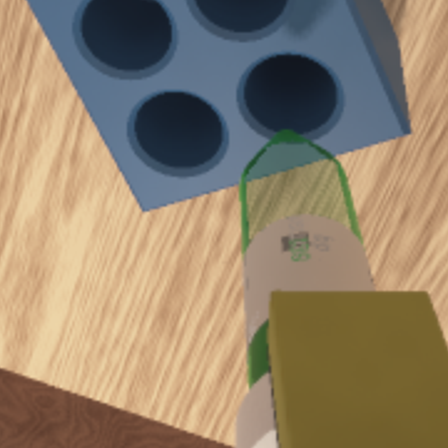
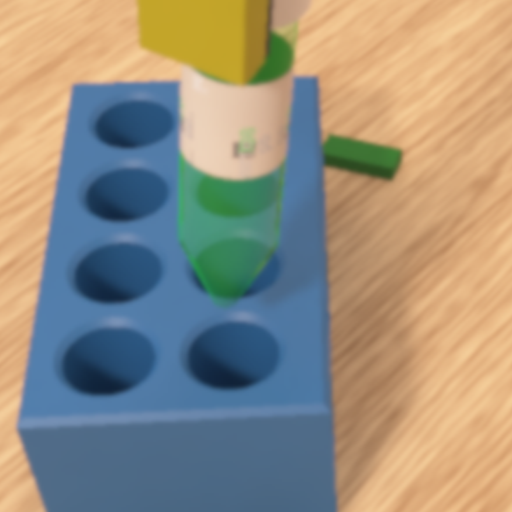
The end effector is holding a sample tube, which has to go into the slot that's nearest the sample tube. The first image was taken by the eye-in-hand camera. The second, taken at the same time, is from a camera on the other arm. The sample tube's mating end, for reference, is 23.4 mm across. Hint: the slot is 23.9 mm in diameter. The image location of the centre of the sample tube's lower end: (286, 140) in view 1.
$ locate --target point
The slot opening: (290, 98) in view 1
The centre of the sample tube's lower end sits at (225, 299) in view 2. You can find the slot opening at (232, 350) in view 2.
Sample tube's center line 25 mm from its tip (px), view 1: (295, 199)
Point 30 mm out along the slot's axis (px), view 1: (284, 168)
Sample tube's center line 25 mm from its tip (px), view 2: (229, 223)
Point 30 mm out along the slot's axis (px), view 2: (221, 267)
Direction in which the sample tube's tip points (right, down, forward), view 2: [-0.15, 0.68, 0.72]
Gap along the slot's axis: 18.8 mm
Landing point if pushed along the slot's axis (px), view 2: (232, 350)
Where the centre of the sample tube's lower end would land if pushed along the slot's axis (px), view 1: (289, 98)
